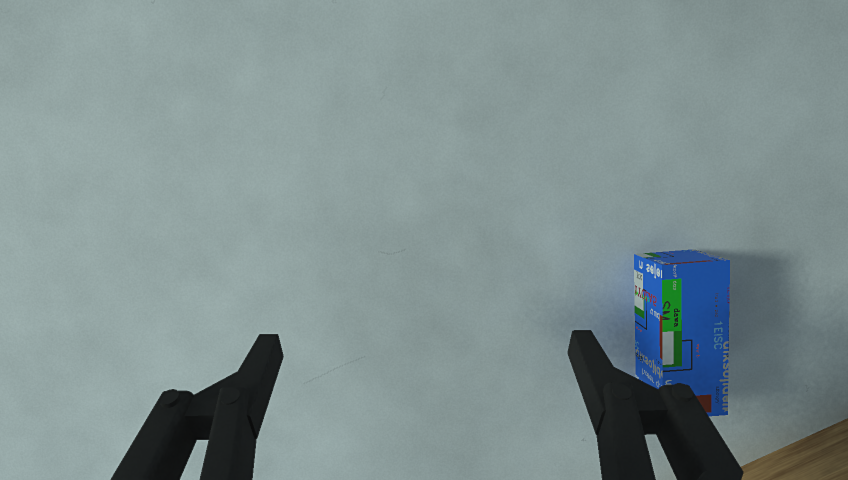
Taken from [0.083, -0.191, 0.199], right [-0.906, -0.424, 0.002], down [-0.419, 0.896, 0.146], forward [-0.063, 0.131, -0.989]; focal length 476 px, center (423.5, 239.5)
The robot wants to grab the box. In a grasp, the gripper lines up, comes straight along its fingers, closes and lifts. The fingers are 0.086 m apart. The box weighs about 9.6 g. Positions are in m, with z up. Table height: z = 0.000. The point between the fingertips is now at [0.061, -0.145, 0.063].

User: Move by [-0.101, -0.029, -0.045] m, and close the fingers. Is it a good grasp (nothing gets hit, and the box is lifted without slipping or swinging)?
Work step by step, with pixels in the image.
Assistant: Open fingertips: [577, 342] and [793, 339]
Their height above the table: 0.018 m
Way in: clear.
The fingers overlap it by 0.009 m from their tips.
Width at the pads: 0.025 m
Once gripped, the pads press on it head-on.
Weight: about 9.6 g
Center of mass: [678, 331]
The pads can hold that.
Answer: Yes.

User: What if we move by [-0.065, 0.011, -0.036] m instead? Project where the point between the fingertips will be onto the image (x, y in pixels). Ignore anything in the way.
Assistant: [564, 403]

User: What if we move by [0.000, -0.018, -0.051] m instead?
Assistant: [443, 258]

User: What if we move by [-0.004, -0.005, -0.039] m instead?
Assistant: [439, 299]
